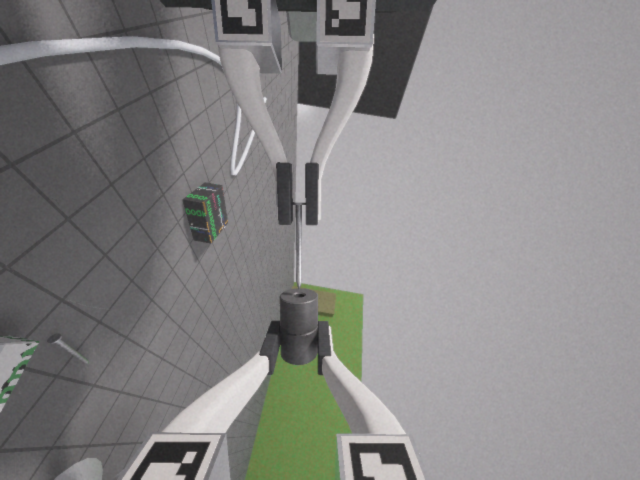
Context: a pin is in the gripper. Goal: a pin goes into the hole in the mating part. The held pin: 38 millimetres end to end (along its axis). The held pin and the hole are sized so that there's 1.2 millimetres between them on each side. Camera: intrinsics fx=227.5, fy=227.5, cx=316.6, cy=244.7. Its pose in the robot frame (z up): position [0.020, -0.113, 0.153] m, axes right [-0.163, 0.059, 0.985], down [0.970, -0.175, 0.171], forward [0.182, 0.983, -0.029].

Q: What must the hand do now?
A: It's lined up and straight, so slide it straight in.
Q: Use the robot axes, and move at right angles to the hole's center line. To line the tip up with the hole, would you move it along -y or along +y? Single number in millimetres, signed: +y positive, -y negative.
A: 0.0
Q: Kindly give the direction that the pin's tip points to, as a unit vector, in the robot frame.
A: [0.99, 0.00, 0.15]
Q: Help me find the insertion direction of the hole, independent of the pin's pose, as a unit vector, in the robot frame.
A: [0.99, 0.00, 0.15]
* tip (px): (299, 289)
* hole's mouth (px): (299, 294)
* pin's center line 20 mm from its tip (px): (298, 245)
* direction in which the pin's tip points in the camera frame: [-0.01, 0.98, 0.18]
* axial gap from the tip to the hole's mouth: 2.5 mm
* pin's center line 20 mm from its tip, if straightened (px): (298, 245)
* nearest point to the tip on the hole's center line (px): (299, 289)
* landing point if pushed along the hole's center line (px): (299, 294)
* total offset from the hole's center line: 0.0 mm
